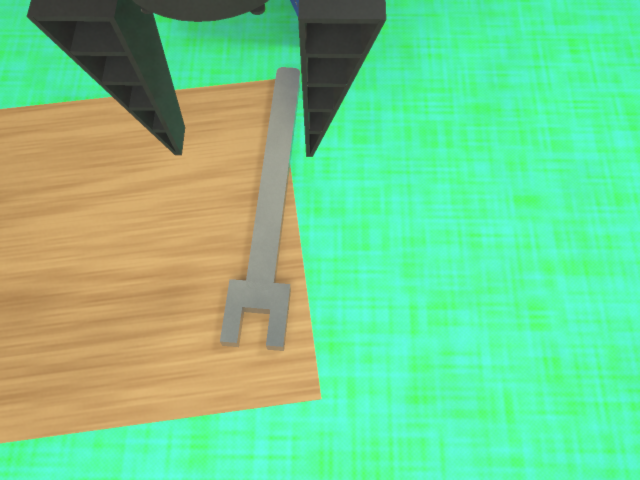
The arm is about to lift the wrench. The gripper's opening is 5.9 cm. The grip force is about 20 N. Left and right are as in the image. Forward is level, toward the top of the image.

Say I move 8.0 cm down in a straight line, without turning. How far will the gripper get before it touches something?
All the way
